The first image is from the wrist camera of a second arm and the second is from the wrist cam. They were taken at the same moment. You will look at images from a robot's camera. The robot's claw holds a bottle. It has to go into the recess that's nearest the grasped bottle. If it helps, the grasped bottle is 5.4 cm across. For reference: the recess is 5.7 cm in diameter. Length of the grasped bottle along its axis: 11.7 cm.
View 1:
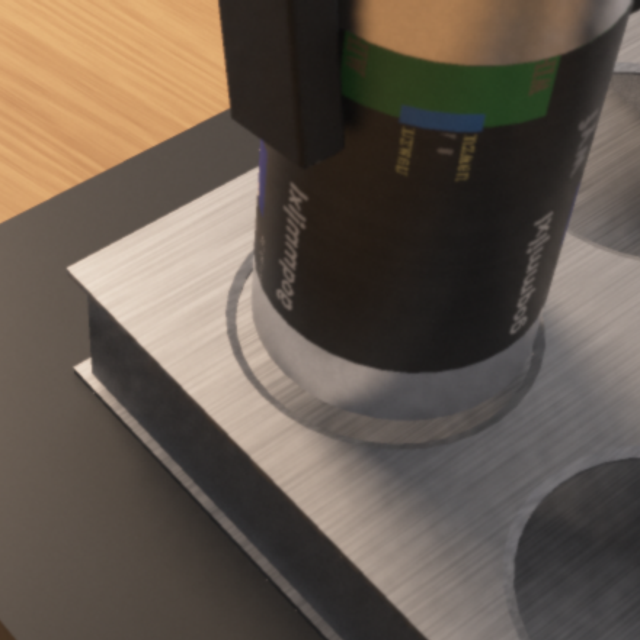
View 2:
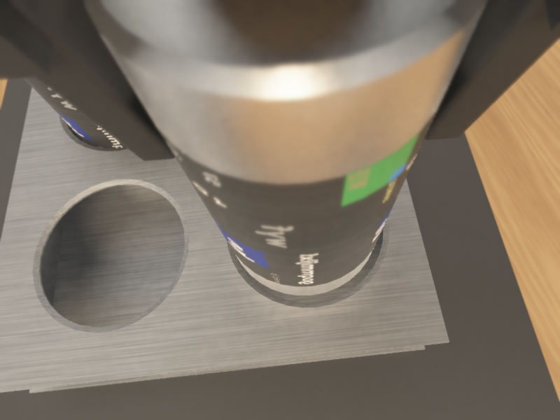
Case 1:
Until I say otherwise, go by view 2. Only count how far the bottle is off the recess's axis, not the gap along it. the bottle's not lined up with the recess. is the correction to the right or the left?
to the right
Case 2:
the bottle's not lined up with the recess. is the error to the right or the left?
to the left
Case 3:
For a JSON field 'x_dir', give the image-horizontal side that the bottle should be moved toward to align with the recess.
right
